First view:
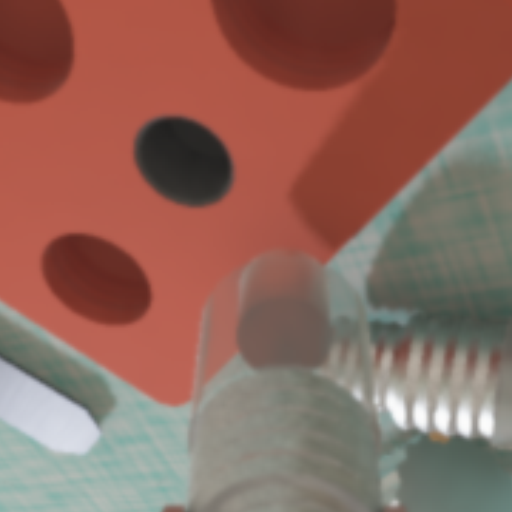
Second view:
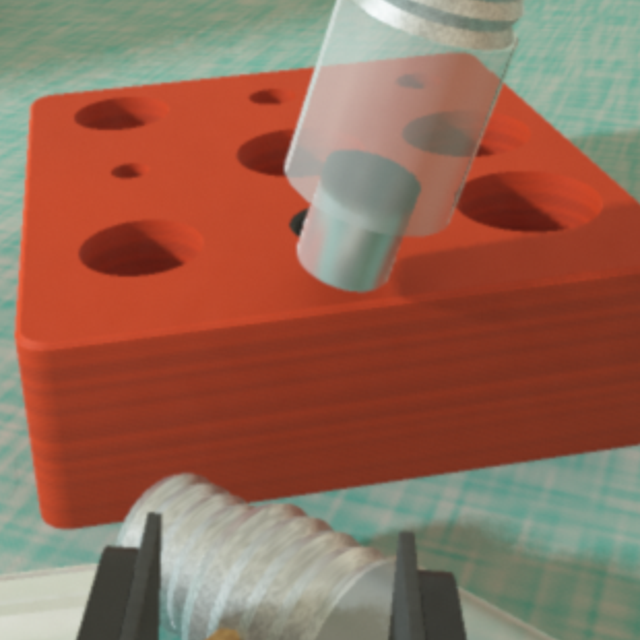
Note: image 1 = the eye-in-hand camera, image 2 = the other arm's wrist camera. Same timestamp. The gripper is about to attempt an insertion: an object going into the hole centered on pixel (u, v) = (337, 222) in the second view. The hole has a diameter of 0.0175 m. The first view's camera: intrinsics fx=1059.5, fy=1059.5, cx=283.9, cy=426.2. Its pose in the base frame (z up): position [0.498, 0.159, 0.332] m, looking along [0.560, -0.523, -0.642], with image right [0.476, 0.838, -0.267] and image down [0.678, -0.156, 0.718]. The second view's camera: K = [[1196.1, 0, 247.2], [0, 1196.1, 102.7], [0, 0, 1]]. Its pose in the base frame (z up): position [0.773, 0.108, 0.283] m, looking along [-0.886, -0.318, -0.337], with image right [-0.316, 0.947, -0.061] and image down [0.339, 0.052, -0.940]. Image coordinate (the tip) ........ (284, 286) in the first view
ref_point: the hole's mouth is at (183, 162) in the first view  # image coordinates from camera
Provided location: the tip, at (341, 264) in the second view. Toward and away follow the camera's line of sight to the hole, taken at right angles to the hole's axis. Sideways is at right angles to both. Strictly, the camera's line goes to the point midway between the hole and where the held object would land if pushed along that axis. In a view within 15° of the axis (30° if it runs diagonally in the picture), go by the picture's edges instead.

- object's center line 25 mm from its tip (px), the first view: (284, 359)
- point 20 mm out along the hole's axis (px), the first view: (144, 228)
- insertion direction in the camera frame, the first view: [0.27, -0.72, 0.64]
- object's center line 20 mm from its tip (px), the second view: (375, 166)
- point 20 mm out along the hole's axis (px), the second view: (334, 129)
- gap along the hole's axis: 5.5 mm
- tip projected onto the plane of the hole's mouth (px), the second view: (342, 292)
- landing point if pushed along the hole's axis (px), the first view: (292, 268)
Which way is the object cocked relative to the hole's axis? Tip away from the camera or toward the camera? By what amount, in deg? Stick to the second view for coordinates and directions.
away, 3°
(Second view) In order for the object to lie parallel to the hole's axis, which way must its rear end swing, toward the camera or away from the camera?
away
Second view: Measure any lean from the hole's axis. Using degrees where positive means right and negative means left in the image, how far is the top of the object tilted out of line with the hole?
19°
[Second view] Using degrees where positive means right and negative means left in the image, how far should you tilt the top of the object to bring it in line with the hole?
-19°
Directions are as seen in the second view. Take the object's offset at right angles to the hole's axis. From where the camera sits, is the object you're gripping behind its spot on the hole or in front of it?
In front
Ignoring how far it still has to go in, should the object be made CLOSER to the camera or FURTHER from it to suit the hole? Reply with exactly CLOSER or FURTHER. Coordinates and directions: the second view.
FURTHER
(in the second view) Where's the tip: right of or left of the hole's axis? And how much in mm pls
right, 0.4 mm
